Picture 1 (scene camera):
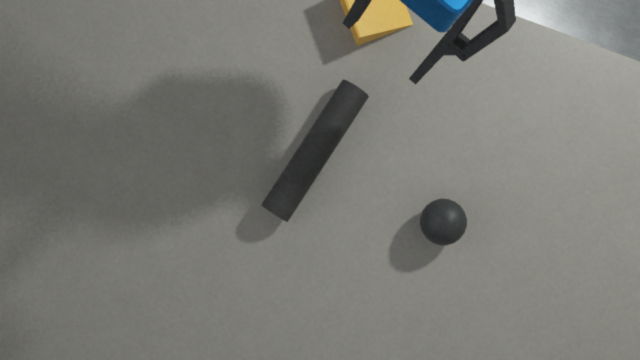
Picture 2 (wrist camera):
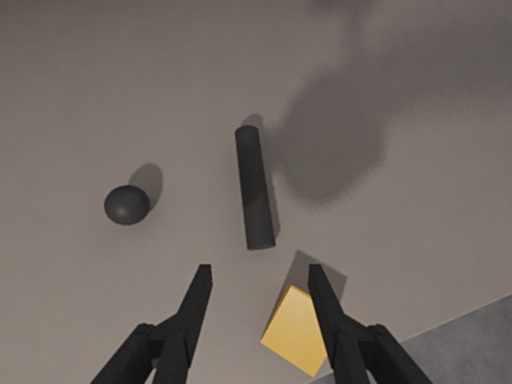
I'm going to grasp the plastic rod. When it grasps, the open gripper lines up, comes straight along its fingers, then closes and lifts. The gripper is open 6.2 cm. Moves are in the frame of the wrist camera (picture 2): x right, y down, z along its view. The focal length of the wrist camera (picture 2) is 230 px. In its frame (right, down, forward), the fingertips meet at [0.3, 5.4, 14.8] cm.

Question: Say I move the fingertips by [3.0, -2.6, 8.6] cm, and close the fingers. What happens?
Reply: A finger hits the plastic rod on the way in.

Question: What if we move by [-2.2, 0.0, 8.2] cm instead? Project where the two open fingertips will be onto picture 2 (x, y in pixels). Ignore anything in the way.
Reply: [206, 245] and [267, 245]

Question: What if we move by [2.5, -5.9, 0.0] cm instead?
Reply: [251, 183] and [347, 183]

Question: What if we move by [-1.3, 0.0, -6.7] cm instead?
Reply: [137, 344] and [313, 345]

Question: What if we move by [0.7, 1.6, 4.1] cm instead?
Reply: [229, 276] and [304, 276]
